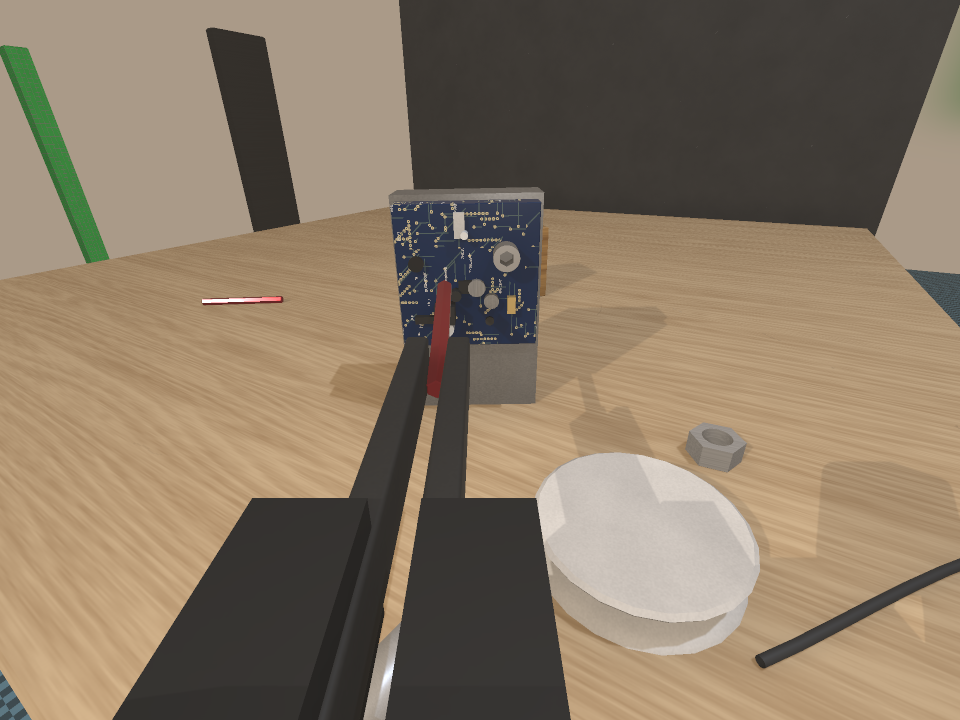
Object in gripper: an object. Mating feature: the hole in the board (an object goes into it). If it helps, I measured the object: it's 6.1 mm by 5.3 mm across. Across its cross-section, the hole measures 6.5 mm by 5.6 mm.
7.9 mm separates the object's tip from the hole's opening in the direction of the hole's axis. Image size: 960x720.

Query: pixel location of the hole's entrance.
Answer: (506, 258)
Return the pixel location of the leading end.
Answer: (444, 286)
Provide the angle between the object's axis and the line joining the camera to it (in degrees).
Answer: 24°
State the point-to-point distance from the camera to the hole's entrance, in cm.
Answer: 18.6 cm
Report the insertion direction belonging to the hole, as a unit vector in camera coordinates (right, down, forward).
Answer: [0.00, -0.44, 0.90]
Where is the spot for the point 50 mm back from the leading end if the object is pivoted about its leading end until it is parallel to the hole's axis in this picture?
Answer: (433, 336)
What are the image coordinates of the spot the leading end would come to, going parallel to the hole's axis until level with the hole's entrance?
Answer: (446, 280)
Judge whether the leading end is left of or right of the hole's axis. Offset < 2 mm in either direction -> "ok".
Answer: Left
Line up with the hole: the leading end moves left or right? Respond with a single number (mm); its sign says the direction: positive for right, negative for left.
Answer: 24.9
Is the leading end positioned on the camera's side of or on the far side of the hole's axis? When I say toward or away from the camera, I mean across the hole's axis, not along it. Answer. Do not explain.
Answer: Far side
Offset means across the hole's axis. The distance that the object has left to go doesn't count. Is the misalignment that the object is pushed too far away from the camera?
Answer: Yes
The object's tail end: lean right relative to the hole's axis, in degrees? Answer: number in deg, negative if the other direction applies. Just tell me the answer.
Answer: 2
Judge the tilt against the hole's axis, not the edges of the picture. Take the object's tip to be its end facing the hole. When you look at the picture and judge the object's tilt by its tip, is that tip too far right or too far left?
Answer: The tip is too far left.
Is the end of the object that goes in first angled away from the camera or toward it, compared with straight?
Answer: toward
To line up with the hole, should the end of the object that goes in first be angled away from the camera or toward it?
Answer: away
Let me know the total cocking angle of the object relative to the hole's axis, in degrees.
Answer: 7°
